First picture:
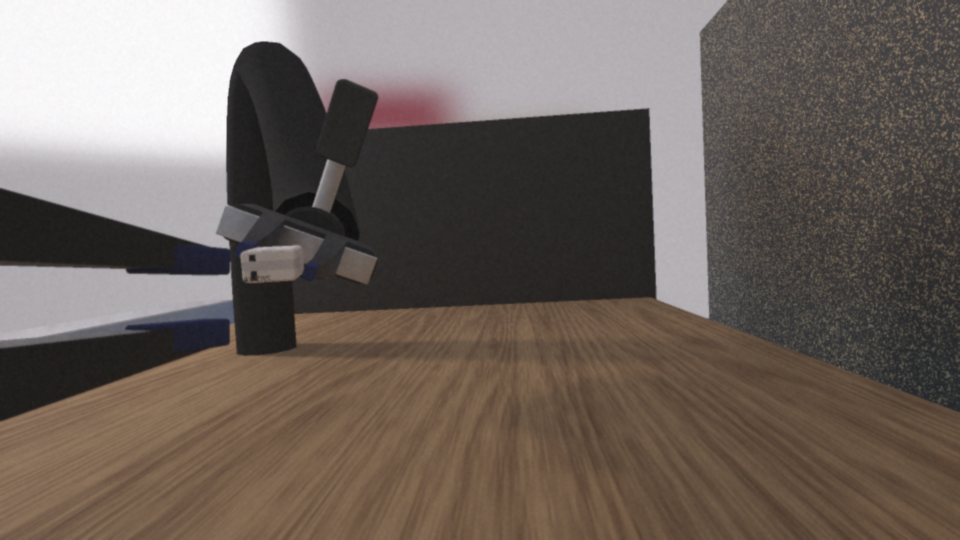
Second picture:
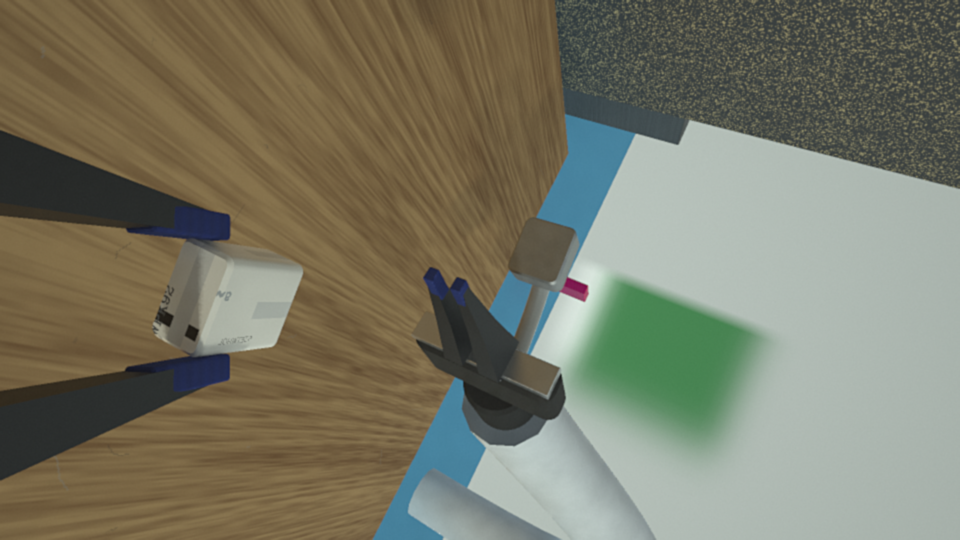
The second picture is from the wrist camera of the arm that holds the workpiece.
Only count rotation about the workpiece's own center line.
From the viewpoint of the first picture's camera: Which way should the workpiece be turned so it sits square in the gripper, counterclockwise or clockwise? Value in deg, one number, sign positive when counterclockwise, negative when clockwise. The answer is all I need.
-23
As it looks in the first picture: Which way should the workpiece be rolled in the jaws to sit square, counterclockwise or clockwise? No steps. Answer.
Clockwise
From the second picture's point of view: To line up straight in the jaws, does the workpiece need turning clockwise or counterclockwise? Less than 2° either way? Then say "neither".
Counterclockwise
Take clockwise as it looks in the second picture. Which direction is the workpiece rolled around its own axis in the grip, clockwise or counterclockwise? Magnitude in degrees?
Clockwise, 23°
